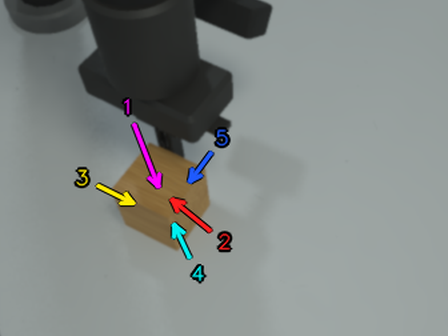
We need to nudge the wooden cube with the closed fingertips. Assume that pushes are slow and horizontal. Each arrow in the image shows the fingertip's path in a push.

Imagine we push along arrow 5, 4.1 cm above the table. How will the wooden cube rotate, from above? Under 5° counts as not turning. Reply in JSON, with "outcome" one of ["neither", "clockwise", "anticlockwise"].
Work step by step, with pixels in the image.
The push goes from [210, 153] to [190, 181].
In the image, it goes mostly down.
The center of mass is at [163, 197]. Projected to the push's height, it's at [160, 187].
The push's line passes right of the center of mass.
Pushing down, right of the center of mass, turns it clockwise.
Answer: {"outcome": "clockwise"}
